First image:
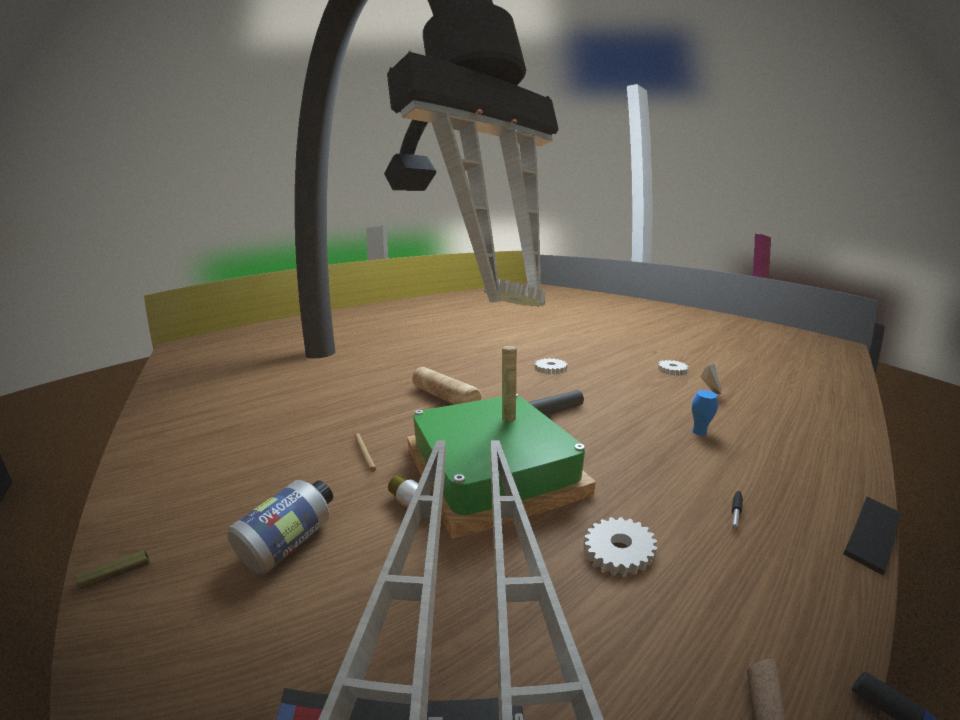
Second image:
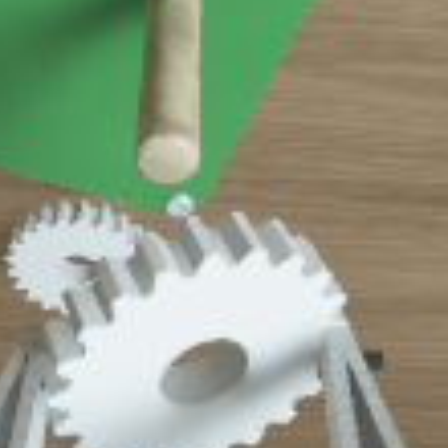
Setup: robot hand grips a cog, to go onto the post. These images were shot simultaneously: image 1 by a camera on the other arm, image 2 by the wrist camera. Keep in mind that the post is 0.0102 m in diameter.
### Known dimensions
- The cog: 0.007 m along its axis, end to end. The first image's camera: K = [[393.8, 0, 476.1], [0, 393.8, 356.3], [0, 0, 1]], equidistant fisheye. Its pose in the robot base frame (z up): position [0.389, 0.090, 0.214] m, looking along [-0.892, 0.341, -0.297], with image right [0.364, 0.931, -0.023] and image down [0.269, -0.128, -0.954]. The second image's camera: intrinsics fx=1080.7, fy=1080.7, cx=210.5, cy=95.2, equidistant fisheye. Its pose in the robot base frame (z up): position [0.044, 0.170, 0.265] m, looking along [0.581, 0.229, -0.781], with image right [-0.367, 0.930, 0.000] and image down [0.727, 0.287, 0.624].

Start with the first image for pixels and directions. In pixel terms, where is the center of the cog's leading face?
(513, 299)

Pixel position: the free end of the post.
(509, 347)

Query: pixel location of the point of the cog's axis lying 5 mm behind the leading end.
(515, 291)

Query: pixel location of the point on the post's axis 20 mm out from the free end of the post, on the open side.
(509, 319)

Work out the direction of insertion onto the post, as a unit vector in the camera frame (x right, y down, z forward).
[0.02, 0.95, 0.30]

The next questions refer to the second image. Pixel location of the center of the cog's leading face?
(184, 334)

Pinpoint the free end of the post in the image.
(166, 163)

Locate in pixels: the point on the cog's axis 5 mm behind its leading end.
(197, 359)

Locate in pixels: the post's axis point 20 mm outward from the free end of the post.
(161, 256)

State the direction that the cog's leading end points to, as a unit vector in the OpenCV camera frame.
[-0.37, -0.53, 0.76]

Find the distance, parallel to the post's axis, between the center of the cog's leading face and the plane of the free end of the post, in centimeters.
3.36 cm

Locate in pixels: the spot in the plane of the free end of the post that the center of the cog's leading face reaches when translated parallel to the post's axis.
(188, 168)

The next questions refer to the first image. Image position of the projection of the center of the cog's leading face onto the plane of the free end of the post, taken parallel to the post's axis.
(513, 346)

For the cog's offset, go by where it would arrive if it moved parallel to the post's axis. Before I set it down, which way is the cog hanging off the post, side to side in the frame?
Right

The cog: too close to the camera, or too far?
Too far

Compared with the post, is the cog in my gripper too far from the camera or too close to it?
It's too far from the camera.

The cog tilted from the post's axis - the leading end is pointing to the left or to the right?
left

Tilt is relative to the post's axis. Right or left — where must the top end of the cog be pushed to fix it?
It must be pushed to the left.

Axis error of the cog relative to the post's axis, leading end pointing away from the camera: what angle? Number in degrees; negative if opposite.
-19

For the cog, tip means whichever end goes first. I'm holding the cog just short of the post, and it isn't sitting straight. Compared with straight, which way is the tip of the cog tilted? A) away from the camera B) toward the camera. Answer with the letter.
B
